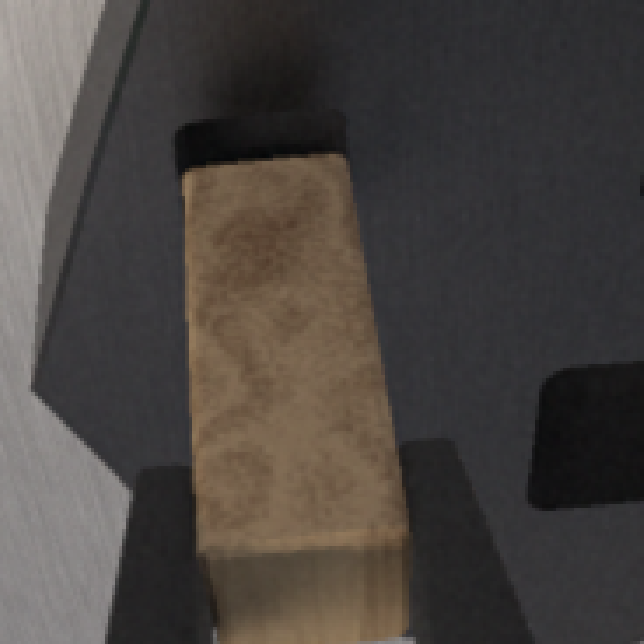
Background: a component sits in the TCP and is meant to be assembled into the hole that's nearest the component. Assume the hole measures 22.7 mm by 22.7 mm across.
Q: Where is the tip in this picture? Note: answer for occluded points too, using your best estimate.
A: (270, 217)

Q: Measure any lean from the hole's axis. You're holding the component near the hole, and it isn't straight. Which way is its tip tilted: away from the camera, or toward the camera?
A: toward

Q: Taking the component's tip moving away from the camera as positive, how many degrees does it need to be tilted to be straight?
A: 2°

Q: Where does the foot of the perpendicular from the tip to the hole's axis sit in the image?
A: (271, 240)

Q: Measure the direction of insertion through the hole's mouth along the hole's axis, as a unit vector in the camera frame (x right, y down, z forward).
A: [-0.13, -0.83, 0.55]

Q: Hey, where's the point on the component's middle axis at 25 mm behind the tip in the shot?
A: (284, 359)

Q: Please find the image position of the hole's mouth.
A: (265, 184)

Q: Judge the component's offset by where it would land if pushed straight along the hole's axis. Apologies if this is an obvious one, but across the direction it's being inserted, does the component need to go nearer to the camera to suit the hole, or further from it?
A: further

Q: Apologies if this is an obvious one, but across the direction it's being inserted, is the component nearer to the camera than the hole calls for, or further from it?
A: nearer

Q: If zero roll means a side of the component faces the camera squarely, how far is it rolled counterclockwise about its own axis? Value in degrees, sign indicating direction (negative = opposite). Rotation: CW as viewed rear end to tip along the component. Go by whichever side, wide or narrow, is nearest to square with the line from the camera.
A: 0

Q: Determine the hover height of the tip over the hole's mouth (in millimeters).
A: 12.2

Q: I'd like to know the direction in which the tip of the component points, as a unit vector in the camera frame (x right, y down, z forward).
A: [-0.13, -0.84, 0.52]

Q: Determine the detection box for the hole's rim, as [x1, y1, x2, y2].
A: [171, 107, 351, 256]
